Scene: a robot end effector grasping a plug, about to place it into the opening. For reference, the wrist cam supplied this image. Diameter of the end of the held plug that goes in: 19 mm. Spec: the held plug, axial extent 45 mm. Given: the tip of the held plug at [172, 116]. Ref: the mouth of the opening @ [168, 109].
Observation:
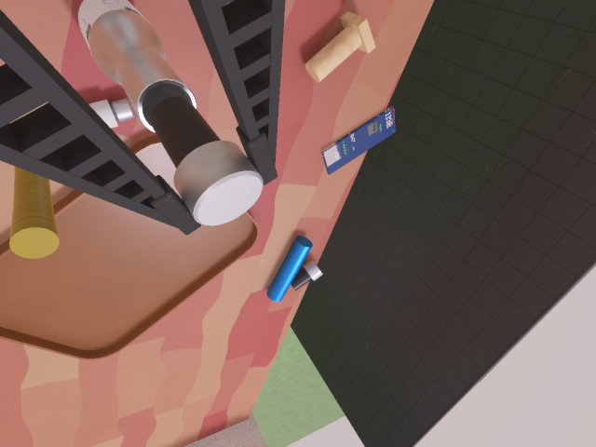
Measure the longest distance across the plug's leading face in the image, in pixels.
46 px
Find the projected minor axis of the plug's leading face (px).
35 px
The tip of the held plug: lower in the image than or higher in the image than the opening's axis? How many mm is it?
0.0 mm
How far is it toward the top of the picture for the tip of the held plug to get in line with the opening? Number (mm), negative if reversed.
0.0
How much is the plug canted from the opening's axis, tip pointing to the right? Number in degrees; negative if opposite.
-6
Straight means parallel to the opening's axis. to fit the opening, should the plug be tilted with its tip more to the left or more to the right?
right
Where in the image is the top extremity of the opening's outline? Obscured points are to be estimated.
[161, 84]
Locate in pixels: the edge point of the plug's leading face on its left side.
[150, 123]
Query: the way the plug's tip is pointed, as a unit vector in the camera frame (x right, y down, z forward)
[-0.56, -0.75, 0.35]
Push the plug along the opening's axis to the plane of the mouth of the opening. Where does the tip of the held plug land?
[168, 109]
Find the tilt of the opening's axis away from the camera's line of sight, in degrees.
26°
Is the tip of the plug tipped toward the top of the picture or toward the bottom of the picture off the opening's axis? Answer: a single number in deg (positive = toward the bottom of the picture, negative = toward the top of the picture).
-17
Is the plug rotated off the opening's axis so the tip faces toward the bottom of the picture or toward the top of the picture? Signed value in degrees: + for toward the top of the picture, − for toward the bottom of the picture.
17
